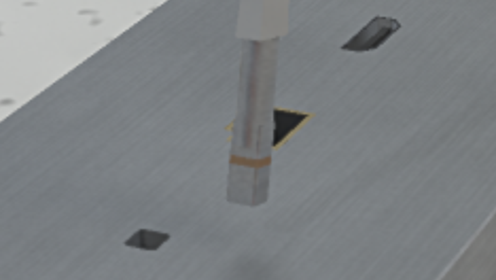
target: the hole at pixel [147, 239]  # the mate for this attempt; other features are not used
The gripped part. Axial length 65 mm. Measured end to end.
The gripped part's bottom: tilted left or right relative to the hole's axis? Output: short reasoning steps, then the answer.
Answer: Bottom at [246, 201]
20 mm back along its center line: [259, 59]
If it were straight, that would be at [241, 69]
The difference has a component of 19.7 px right
At about 7.36 px/mm, that's 19.7 / 7.36 = 2.7 mm
Its upper end leans asin(2.7 / 20) = 8° that way, so its bottom points left
Answer: left

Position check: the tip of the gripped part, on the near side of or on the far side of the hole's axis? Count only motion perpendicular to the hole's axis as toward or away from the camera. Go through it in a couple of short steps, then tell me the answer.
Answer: Bottom at [246, 201], hole at [147, 239]
Gap along the axis ≈ 6.1 mm
Pushed straight in, it lands at [248, 240]
Its miss has a component of 6.3 px to the near side
Scale that way ≈ 3.46 px/mm
Offset = 6.3 / 3.46 = 1.8 mm
Answer: near side

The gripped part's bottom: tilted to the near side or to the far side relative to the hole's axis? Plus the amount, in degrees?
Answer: 14° to the near side
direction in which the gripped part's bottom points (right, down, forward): [-0.09, 0.99, 0.13]
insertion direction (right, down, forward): [0.03, 0.93, 0.38]
